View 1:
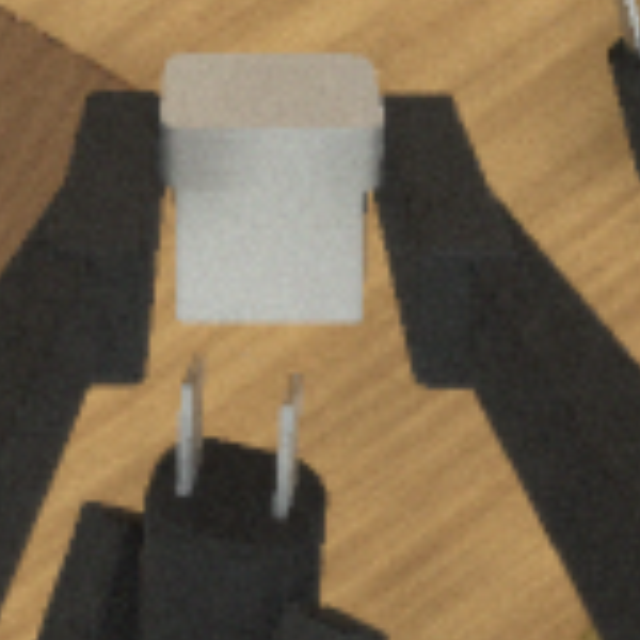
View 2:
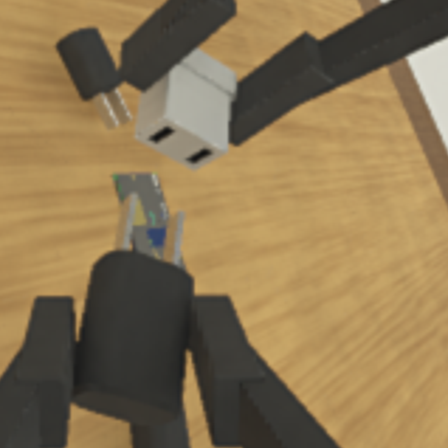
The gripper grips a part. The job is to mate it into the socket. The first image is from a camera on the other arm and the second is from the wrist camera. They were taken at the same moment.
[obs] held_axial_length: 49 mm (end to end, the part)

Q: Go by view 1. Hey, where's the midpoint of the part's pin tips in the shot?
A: [242, 378]
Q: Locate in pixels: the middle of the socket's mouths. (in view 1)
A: [267, 286]
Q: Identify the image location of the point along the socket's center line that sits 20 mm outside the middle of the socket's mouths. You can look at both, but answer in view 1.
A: [266, 425]
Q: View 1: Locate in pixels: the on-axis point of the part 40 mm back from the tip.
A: [229, 625]
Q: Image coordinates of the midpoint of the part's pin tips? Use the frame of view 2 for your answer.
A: [153, 206]
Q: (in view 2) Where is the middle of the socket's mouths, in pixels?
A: [180, 145]
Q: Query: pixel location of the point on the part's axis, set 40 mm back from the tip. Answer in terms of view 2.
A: [129, 368]
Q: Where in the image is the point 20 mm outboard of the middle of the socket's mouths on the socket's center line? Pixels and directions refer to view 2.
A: [174, 214]
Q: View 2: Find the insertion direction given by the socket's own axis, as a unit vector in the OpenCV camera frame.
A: [0.13, -0.81, 0.57]
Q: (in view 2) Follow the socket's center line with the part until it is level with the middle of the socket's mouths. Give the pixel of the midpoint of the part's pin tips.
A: [160, 148]
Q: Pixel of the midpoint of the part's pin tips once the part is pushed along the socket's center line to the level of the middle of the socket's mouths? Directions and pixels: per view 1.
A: [243, 260]
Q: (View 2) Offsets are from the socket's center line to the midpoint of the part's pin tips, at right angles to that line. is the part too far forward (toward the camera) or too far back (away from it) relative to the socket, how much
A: too far back, 2.2 mm
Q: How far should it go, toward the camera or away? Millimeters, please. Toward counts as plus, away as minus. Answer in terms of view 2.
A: +2.2 mm
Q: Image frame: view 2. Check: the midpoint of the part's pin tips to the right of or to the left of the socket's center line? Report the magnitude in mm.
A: left, 5.2 mm
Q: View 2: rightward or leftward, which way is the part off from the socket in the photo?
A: leftward
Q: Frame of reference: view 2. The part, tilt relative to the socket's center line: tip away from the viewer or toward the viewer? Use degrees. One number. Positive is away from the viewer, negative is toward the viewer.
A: 1
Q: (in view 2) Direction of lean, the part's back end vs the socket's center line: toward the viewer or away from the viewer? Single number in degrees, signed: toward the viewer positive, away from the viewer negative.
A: 1
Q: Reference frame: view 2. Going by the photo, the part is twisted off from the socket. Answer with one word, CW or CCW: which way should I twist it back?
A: CW
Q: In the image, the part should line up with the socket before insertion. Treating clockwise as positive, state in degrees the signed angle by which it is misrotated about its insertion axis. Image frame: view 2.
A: -14°
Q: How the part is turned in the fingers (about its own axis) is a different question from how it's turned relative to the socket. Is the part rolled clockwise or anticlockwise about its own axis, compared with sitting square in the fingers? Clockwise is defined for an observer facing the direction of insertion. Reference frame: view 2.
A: clockwise
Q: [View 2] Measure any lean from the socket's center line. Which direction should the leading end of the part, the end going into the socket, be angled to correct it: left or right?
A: left
